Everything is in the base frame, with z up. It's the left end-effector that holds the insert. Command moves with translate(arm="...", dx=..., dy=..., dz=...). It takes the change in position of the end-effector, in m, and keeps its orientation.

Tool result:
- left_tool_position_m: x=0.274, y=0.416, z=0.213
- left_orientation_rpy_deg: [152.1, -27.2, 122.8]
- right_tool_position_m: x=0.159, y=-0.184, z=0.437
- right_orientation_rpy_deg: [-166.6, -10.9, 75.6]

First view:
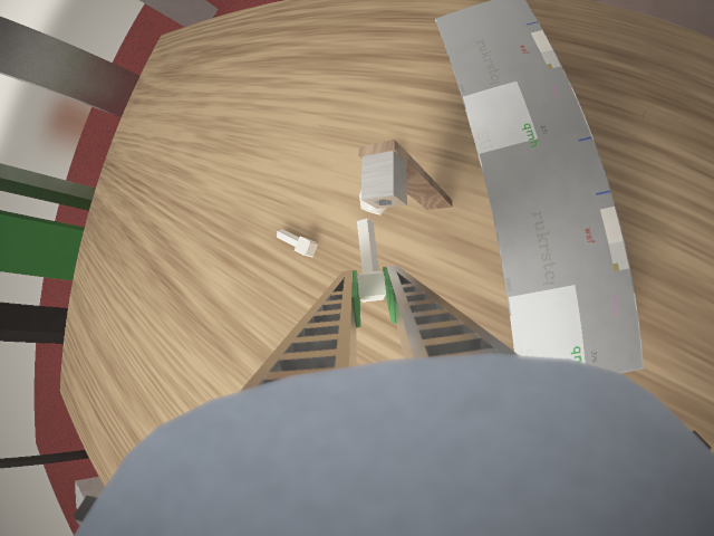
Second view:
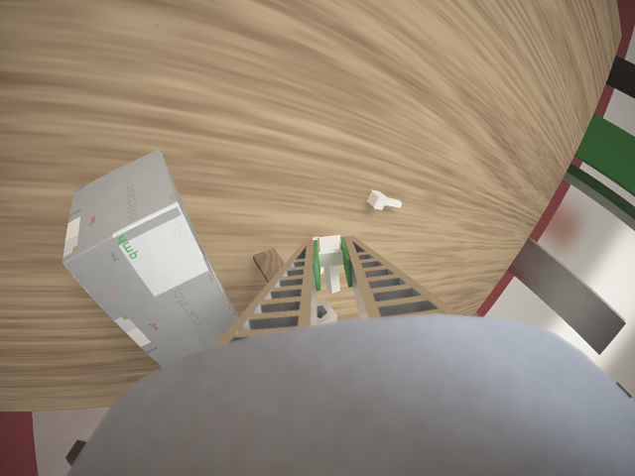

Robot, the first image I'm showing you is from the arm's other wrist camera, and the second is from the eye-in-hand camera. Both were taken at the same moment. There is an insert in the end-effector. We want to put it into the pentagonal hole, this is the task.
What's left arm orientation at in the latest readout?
[152.1, -27.2, 122.8]
